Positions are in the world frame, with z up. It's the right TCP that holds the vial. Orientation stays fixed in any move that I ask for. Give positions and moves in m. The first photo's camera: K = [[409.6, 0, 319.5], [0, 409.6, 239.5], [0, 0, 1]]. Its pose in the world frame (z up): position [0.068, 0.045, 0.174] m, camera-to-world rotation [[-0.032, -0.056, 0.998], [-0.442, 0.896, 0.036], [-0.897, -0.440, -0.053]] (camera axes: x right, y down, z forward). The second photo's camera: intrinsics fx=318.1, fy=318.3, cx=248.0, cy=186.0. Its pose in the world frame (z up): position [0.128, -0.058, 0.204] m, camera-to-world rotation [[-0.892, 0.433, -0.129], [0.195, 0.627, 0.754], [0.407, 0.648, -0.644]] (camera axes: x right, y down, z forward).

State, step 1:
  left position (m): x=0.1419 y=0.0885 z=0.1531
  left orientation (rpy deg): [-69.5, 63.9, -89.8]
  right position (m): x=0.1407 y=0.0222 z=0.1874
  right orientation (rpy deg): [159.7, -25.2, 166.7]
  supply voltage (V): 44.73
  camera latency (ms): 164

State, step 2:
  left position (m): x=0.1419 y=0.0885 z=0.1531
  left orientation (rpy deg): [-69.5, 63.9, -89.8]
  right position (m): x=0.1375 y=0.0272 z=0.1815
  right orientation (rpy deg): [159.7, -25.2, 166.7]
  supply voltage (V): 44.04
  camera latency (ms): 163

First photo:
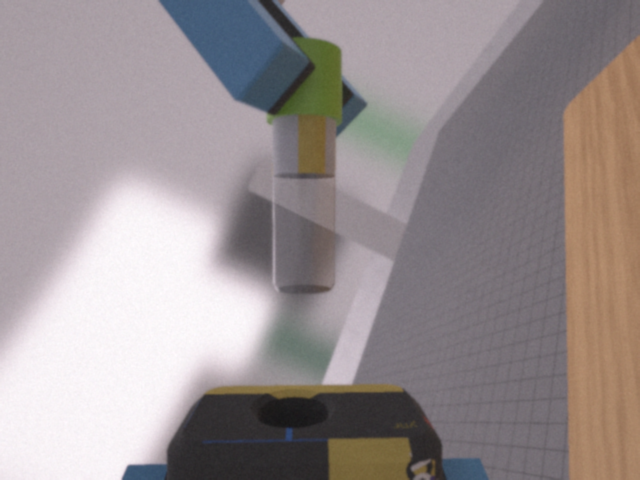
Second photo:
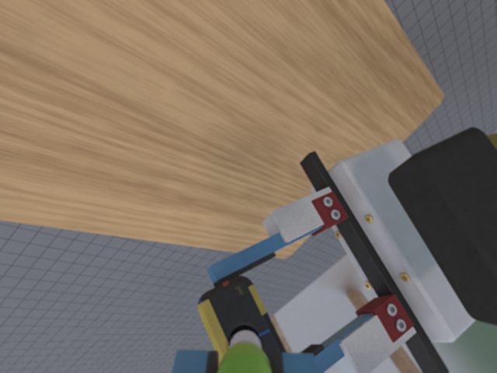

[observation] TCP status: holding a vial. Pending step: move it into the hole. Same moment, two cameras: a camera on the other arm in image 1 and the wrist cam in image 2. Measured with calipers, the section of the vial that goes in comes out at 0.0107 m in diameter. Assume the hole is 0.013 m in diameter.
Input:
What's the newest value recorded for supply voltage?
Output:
44.04 V
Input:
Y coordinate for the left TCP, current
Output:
0.0885 m
